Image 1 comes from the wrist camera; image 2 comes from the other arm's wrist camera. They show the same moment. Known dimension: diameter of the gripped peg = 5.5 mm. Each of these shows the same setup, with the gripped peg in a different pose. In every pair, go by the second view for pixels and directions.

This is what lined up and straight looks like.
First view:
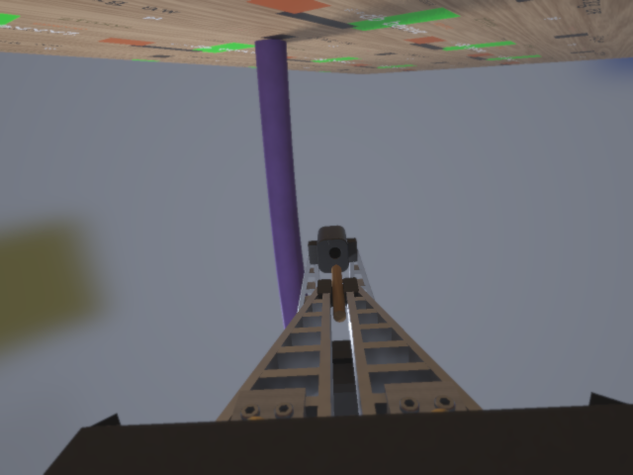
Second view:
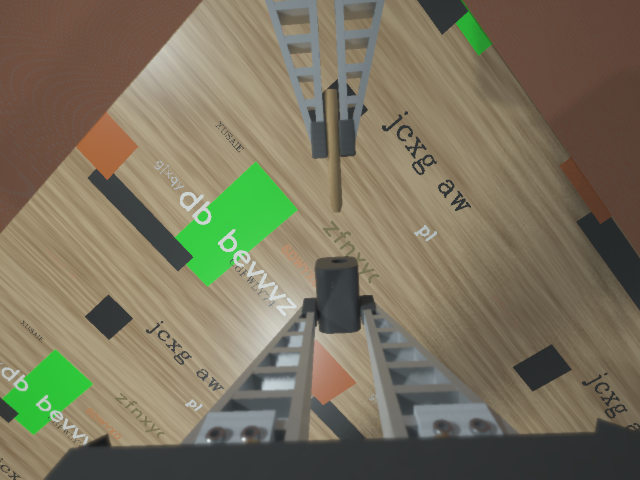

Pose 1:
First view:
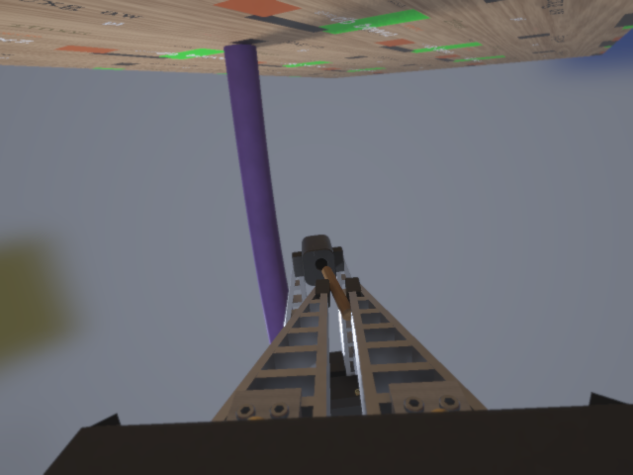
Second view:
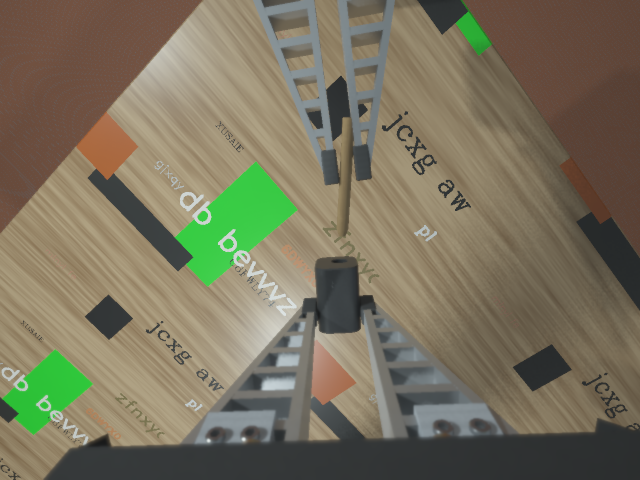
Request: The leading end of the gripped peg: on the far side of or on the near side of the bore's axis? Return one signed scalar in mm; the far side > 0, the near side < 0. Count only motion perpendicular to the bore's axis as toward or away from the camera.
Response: 2
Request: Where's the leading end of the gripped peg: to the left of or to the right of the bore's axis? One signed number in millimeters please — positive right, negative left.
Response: 2
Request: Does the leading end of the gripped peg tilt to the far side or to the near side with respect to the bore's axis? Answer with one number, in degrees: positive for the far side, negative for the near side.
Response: -0.4
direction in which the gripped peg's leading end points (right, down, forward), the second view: [-0.05, 0.98, 0.18]

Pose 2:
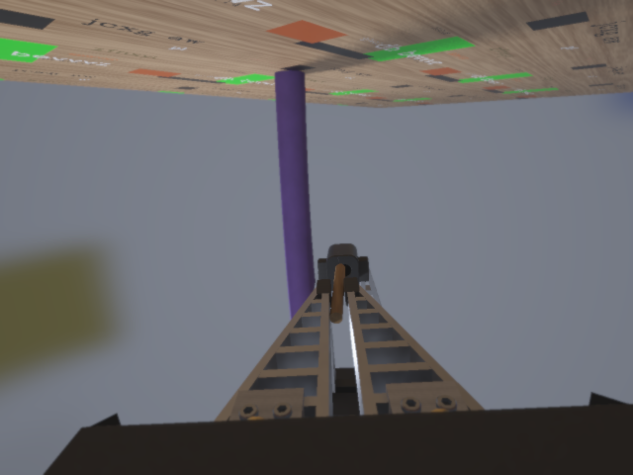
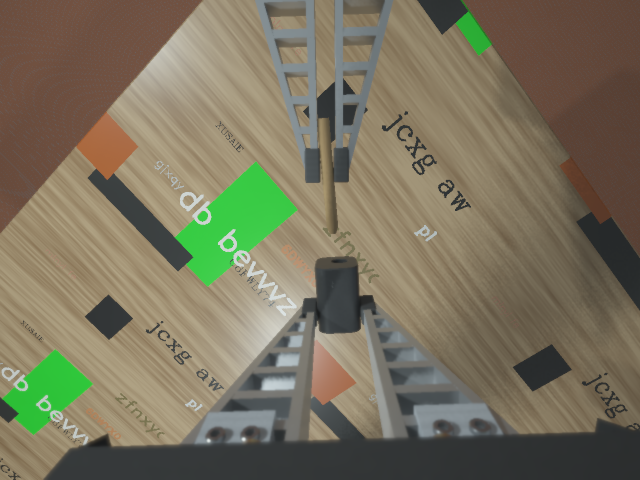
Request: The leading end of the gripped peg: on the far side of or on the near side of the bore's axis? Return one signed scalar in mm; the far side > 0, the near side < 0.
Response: 7
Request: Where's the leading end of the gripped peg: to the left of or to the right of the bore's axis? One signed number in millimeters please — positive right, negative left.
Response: -2
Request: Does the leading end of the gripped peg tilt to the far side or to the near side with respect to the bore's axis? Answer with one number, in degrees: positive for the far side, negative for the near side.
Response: 6.8
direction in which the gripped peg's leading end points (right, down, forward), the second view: [0.10, 0.95, 0.29]

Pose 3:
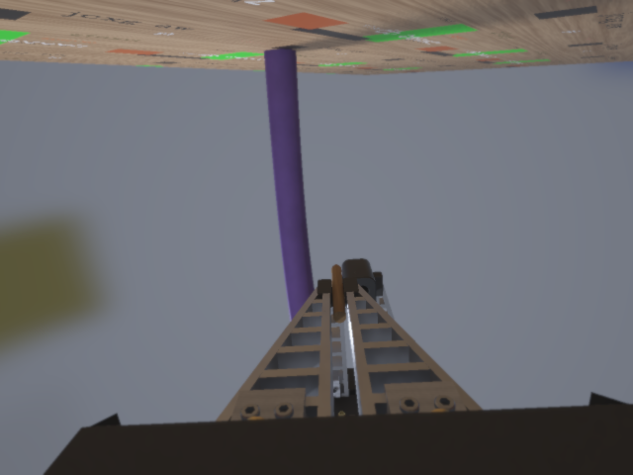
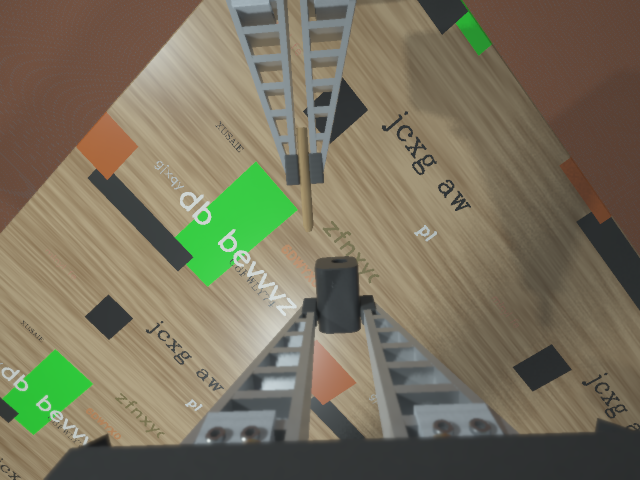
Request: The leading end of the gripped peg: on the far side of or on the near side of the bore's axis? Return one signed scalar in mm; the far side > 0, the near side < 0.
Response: 23
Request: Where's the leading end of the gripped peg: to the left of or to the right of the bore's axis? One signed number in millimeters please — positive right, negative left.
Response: -14
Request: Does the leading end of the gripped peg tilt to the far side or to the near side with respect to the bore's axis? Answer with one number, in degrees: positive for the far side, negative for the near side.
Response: 0.0
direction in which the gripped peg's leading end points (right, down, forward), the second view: [0.06, 0.98, 0.18]

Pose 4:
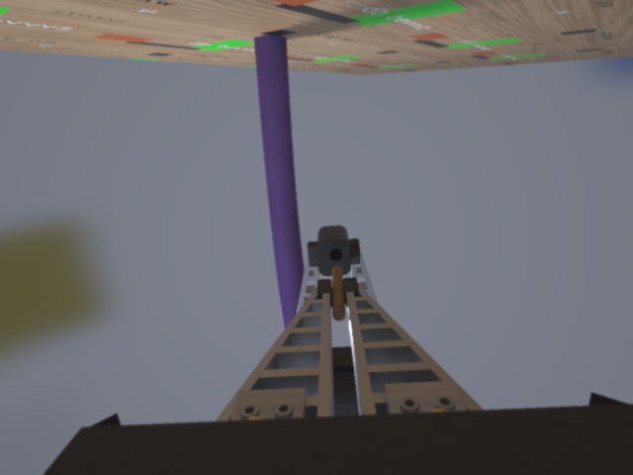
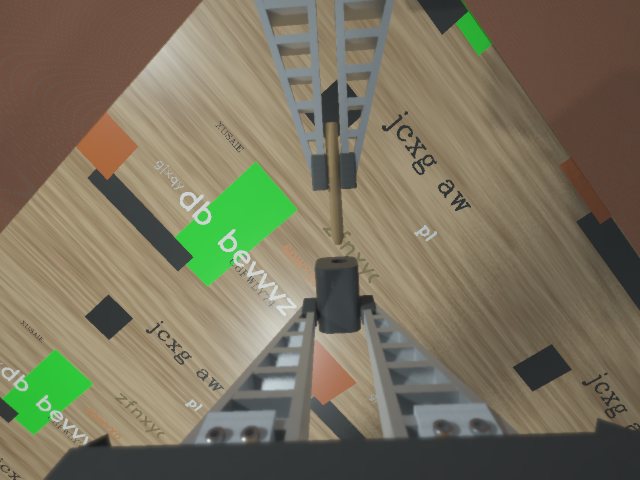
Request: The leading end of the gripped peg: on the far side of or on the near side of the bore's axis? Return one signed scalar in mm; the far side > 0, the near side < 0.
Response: -5
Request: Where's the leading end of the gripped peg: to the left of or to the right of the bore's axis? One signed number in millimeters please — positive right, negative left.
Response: 0
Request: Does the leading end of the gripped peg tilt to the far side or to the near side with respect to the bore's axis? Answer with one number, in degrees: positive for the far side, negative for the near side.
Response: -0.8
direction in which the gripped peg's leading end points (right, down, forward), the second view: [0.07, 0.98, 0.17]

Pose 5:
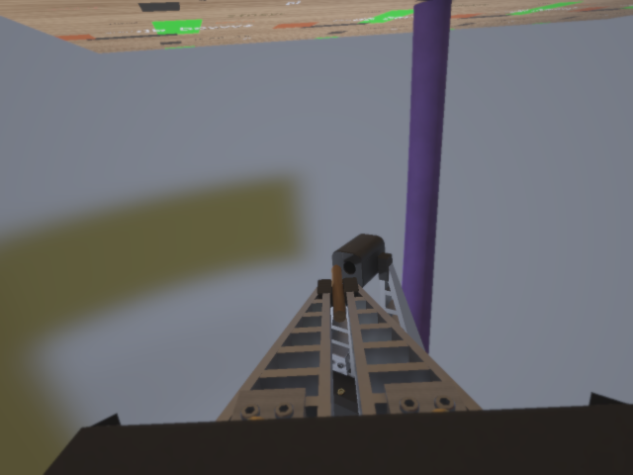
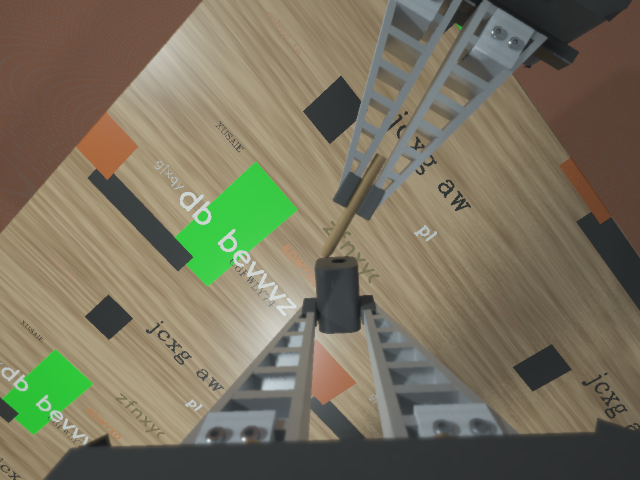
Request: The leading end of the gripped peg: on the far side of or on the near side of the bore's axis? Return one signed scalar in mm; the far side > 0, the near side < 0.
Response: 0
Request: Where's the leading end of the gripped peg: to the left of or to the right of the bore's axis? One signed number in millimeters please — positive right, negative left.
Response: -7
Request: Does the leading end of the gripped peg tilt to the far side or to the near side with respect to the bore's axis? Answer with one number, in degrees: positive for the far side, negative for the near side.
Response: -2.0
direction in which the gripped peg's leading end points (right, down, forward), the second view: [-0.49, 0.86, 0.14]
